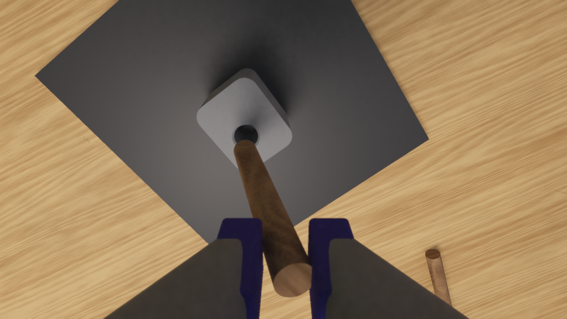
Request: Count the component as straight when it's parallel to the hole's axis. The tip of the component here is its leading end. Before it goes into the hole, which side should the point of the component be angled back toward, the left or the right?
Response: It should be angled back toward the right.
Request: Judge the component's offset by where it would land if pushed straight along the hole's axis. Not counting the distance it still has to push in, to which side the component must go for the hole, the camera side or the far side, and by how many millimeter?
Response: To the camera side, 1.4 mm.
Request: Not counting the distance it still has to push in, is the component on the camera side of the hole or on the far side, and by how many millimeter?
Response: On the far side, 1.4 mm.
